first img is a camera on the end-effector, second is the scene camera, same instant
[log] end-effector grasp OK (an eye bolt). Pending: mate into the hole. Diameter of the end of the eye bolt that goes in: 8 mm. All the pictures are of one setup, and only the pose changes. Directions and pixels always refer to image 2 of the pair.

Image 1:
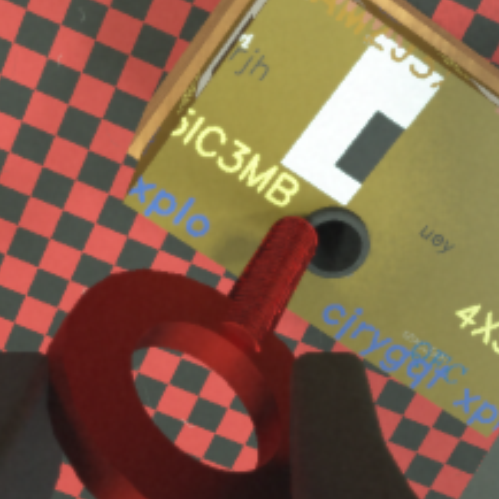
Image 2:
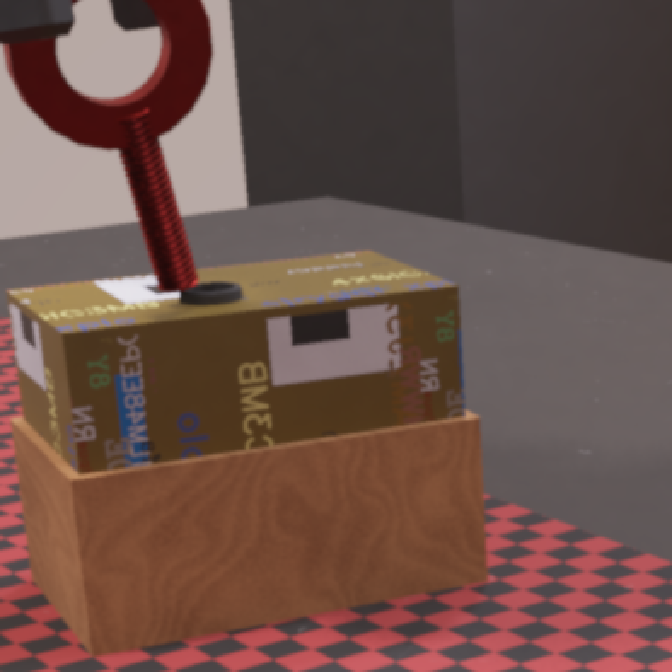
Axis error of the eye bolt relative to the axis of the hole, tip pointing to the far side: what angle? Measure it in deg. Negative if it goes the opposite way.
+13
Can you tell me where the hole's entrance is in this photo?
(210, 287)
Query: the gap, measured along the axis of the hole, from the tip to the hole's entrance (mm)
1.5

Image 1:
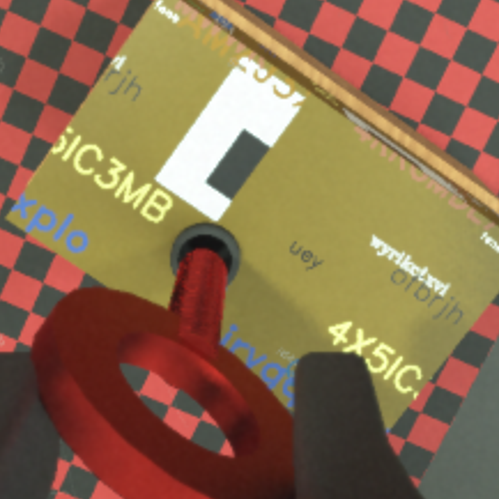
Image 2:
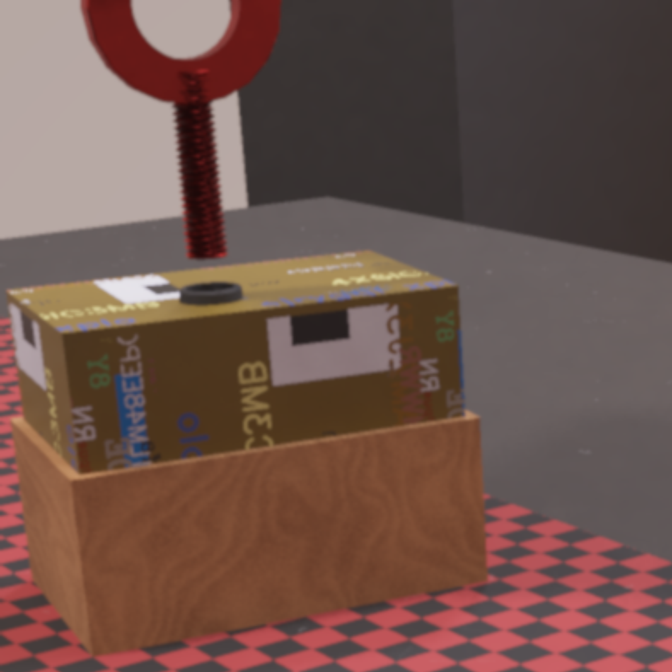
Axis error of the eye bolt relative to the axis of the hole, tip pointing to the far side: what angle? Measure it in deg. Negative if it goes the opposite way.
0
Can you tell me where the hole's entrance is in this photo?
(210, 287)
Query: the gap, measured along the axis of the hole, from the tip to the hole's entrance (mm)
5.8

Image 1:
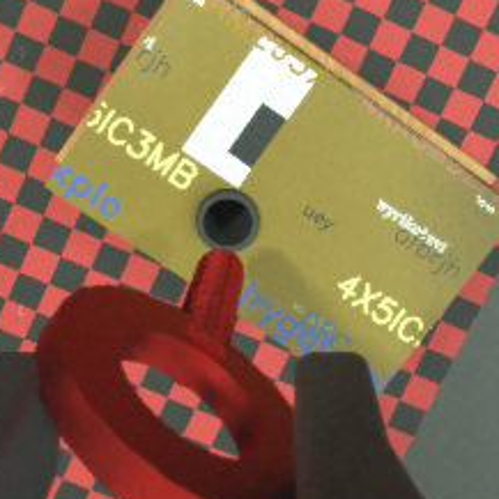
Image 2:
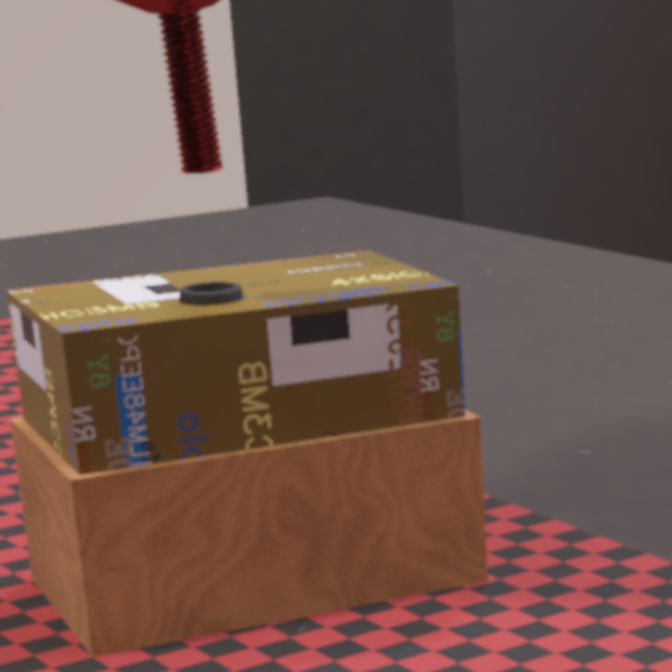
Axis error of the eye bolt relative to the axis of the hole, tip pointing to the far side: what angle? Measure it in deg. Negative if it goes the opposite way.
+4
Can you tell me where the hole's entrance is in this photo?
(210, 287)
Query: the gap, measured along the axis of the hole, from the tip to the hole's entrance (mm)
22.0

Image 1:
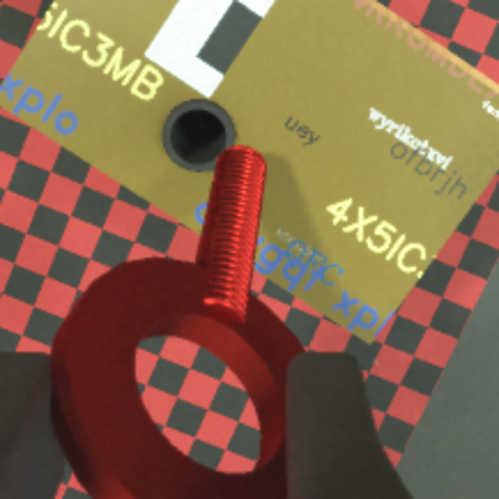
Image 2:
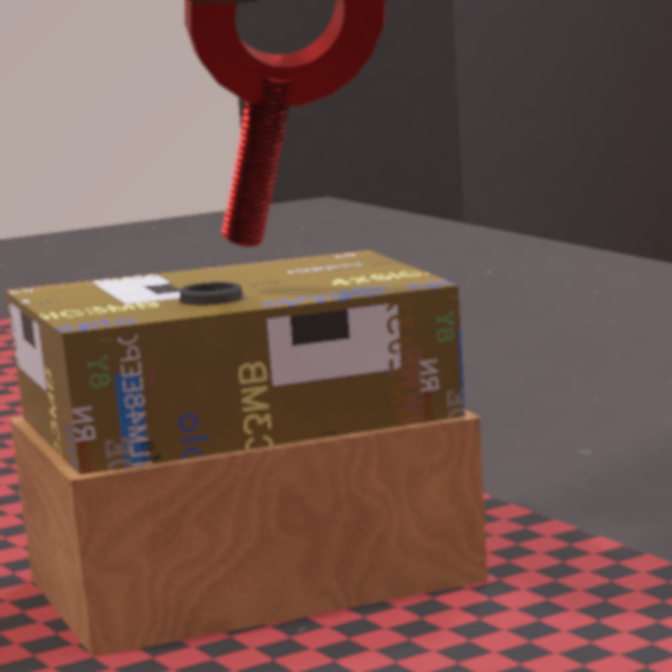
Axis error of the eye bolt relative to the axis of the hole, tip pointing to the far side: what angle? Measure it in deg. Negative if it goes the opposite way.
+19
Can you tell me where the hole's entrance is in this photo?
(210, 287)
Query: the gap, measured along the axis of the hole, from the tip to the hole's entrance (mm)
8.3
